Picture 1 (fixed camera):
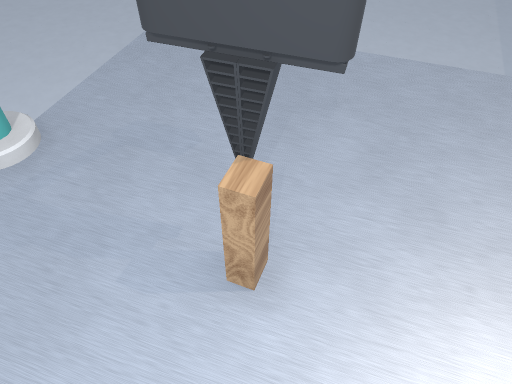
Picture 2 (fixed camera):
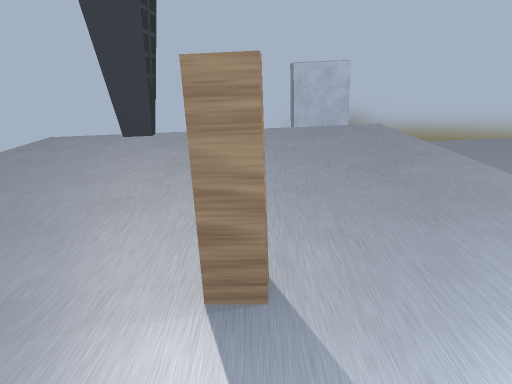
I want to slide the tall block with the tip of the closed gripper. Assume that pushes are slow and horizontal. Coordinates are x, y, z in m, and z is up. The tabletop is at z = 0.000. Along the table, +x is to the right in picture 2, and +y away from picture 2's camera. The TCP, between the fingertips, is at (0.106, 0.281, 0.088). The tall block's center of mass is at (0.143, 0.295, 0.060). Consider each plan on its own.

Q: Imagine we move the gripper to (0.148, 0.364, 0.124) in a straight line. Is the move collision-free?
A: No.

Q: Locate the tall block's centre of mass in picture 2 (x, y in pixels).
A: (231, 184)

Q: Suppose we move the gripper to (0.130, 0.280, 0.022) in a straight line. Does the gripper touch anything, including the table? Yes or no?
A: Yes
